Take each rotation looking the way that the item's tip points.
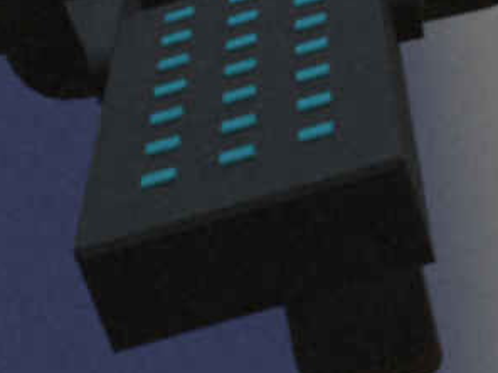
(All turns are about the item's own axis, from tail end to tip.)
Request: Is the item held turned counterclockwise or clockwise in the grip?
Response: clockwise
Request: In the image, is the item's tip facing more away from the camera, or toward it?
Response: toward
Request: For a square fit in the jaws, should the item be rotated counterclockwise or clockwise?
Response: counterclockwise
